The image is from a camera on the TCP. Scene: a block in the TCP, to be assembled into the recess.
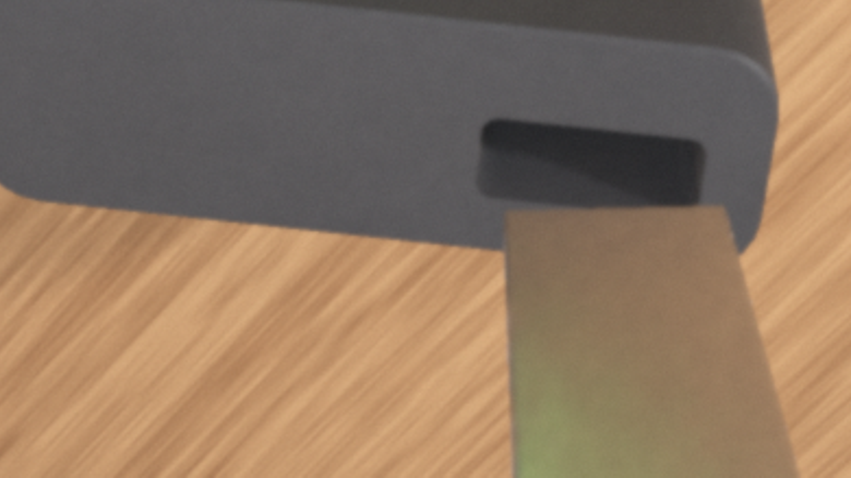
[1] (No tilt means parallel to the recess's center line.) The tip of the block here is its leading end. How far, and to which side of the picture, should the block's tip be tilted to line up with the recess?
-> 4° to the right

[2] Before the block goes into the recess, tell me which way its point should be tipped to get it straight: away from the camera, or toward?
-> Toward

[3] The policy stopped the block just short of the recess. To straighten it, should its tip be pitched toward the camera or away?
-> Its tip should be pitched toward the camera.

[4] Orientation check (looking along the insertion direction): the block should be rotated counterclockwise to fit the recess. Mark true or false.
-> False

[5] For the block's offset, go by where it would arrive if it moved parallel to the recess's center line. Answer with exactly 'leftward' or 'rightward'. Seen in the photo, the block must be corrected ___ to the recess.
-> leftward

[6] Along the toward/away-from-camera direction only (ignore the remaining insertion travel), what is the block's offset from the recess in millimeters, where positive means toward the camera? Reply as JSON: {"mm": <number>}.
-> {"mm": 4}
